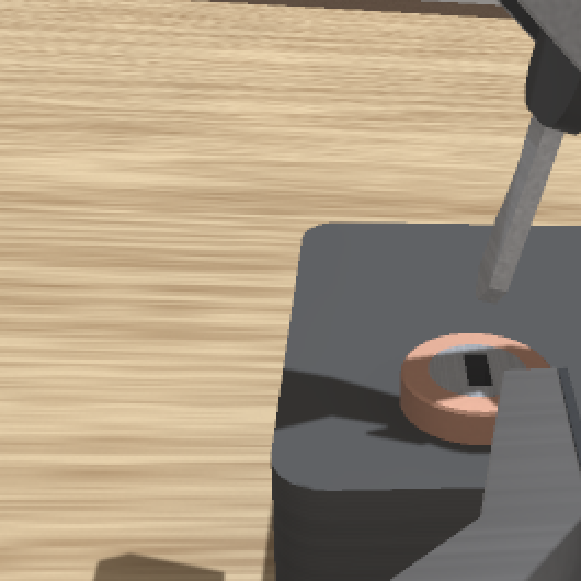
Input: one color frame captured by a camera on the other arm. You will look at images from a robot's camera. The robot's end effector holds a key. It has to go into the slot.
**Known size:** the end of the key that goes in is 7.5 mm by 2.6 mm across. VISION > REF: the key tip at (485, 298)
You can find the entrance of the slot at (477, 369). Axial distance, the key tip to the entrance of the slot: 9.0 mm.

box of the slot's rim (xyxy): [463, 354, 493, 386]
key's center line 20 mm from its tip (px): (534, 161)
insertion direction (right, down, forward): [-0.07, 0.90, 0.43]
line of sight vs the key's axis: 70.3°
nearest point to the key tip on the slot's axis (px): (481, 311)

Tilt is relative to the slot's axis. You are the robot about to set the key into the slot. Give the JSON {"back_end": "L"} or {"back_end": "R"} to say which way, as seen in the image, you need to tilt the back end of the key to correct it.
{"back_end": "L"}

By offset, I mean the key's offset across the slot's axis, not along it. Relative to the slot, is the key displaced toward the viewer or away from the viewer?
Away from the viewer

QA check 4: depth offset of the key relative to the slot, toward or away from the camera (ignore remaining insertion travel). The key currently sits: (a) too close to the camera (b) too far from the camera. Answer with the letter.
b

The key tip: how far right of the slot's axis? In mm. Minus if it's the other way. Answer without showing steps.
0.4

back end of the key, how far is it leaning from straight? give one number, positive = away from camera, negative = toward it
+7.1°
